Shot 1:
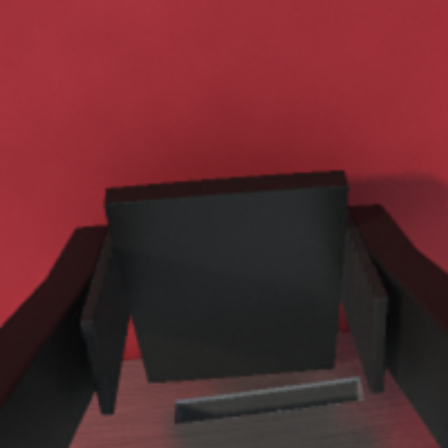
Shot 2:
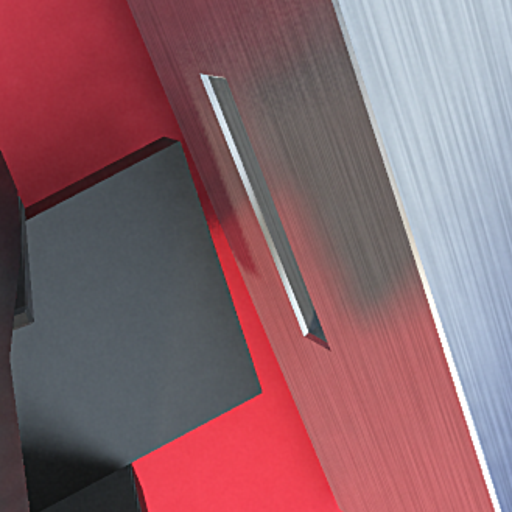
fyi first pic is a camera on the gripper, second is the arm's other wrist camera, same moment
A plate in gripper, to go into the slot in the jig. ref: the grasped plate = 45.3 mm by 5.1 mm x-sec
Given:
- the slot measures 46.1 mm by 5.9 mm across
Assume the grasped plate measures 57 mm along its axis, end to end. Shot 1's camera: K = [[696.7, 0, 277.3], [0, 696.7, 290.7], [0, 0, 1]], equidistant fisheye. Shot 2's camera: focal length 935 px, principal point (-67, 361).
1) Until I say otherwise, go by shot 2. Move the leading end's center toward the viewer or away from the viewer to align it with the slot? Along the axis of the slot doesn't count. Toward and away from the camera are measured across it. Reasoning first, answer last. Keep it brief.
Shot 2: leading end at (216, 270), slot at (268, 219)
Shot 1: leading end at (240, 368), slot at (267, 401)
Let g be the gap along the axis, d the offset away from shot 2's camera, and s the offset downward in shot 2
s ≈ 2.4 mm
In shot 2 it looks 10.4 mm out along the axis: 0.93 g + 0.36 d = 10.4
In shot 1 it looks 8.9 mm out along the axis: 0.55 g + 0.76 d - 0.35 s = 8.9
Solving: g = 8.6 mm, d = 6.6 mm
=> Toward
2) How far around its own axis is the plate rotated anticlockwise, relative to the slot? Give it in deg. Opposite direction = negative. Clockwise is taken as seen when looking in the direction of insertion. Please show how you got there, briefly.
Across its leading end, its midline runs from (172, 138) to (255, 386)
Matched to the slot, that would run from (172, 138) to (255, 386)
So it's rolled about 0°
=> 0
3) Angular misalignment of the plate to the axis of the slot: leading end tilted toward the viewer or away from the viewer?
Away
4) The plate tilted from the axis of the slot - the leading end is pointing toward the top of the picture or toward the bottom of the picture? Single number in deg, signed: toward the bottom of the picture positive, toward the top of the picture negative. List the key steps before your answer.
Leading end at (216, 270)
30 mm back along its center line: (46, 359)
If it were straight, that would be at (52, 371)
The difference has a component of 13.3 px toward the top of the picture
At about 6.46 px/mm, that's 13.3 / 6.46 = 2.1 mm
Its back end leans asin(2.1 / 30) = 4° that way, so its leading end points toward the bottom of the picture
=> 4
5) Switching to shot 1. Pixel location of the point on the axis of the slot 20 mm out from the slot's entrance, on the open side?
(259, 353)
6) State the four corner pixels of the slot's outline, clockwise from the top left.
(176, 402), (357, 379), (361, 398), (176, 422)
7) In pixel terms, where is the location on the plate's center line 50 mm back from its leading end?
(227, 212)
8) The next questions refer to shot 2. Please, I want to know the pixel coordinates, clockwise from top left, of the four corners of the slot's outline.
(203, 78), (224, 81), (327, 346), (305, 334)
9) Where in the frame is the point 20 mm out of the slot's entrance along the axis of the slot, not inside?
(154, 289)
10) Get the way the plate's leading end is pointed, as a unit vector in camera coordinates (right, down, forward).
[0.89, -0.46, 0.03]
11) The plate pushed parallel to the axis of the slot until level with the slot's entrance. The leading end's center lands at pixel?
(263, 241)
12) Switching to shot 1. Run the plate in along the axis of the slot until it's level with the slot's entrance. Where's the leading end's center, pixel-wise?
(245, 388)
